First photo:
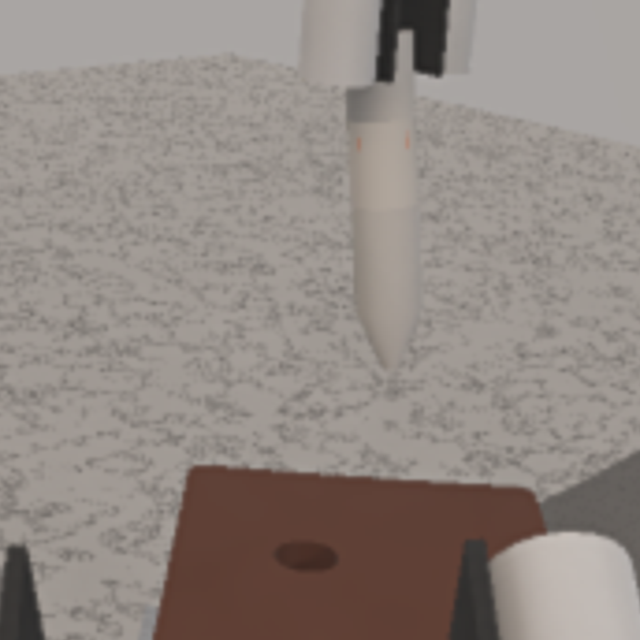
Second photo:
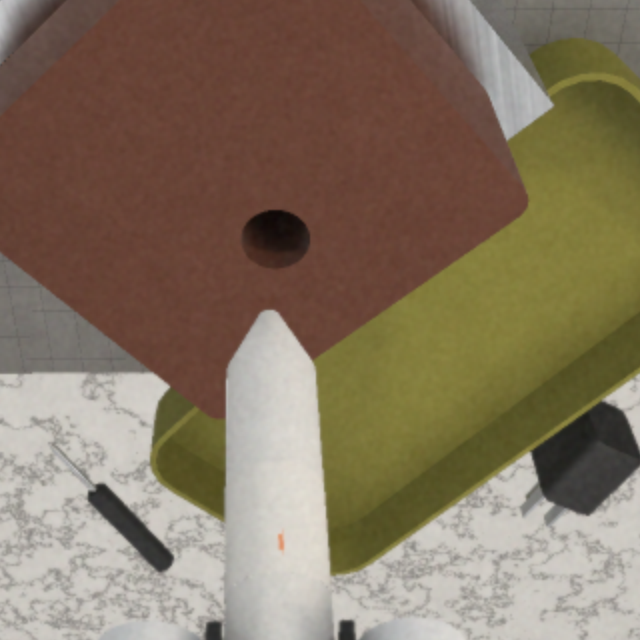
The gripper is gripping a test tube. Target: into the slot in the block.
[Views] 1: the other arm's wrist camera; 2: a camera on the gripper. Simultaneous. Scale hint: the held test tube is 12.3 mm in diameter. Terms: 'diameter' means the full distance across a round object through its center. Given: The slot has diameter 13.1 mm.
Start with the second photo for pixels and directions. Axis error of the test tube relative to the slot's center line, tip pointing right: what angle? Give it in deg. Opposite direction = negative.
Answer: -1.1
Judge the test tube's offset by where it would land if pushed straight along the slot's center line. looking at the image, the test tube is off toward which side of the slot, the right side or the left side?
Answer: the left side
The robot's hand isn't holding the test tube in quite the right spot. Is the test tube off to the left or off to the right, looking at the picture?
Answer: It's off to the left.
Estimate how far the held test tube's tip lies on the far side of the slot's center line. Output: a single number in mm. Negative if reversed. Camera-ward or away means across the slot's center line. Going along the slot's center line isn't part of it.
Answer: -15.1
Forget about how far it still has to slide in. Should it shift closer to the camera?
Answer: No
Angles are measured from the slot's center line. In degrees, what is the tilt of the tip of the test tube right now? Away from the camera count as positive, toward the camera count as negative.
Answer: -8.5°
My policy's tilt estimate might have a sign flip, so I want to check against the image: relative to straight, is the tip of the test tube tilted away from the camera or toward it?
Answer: The tip is tilted toward the camera.
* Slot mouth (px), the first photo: (306, 556)
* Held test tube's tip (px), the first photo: (390, 368)
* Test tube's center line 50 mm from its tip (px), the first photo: (380, 95)
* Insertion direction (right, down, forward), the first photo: [-0.07, 0.98, 0.21]
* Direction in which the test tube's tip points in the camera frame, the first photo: [0.05, 0.99, 0.12]
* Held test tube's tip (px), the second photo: (269, 317)
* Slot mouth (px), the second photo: (275, 239)
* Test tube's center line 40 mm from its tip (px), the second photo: (276, 555)
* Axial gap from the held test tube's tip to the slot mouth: 44.7 mm
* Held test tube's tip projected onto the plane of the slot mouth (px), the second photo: (268, 168)
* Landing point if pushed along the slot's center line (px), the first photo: (367, 582)
